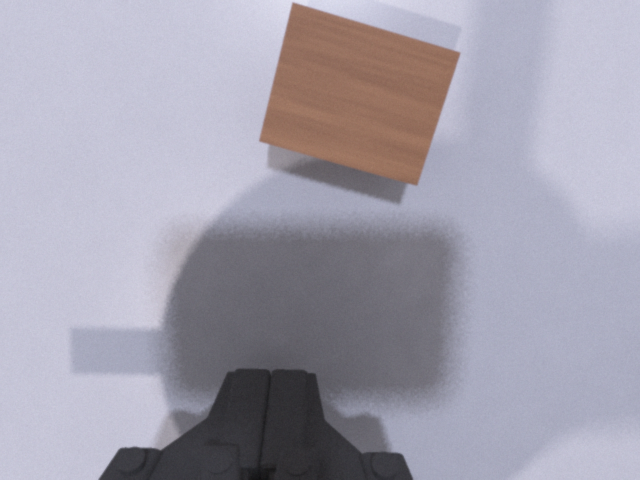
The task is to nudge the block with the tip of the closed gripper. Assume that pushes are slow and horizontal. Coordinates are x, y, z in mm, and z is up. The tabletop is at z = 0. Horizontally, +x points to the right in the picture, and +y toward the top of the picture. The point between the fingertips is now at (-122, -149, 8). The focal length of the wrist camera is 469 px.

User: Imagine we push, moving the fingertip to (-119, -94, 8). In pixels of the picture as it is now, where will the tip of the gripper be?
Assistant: (282, 129)

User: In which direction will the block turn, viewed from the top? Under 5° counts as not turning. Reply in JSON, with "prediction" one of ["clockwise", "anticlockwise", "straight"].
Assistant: {"prediction": "clockwise"}
